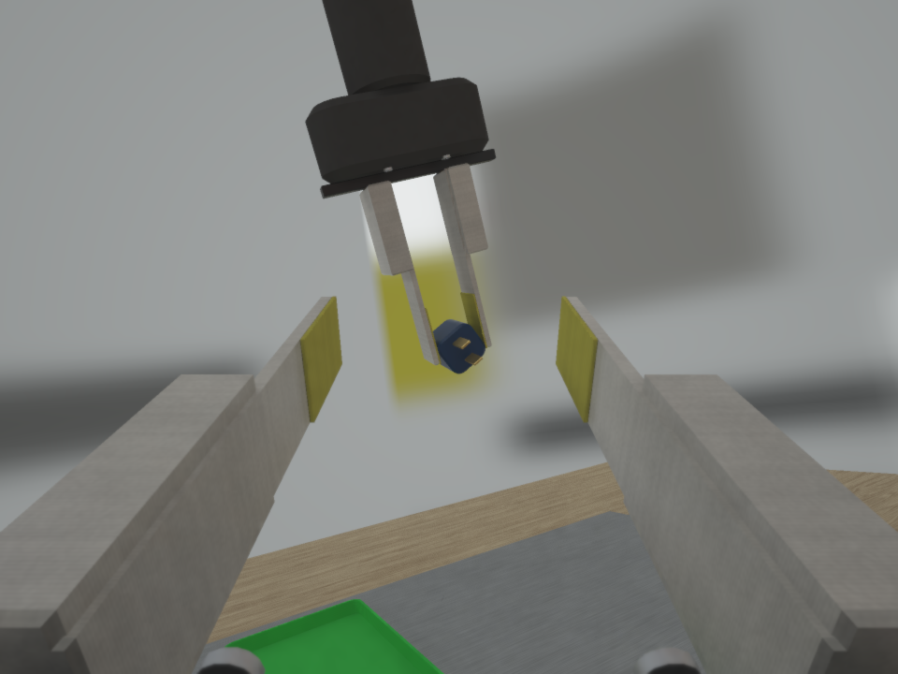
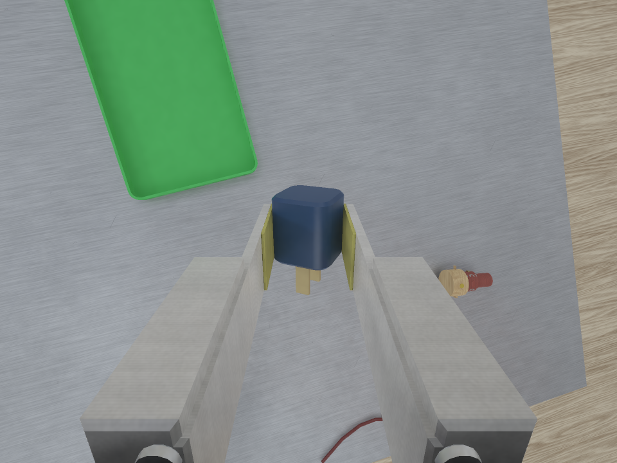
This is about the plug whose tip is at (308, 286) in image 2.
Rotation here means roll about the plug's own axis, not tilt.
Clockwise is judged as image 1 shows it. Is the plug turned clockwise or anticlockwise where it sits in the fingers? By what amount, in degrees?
Anticlockwise, 23.1 degrees

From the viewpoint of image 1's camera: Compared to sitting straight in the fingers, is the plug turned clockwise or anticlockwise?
Anticlockwise
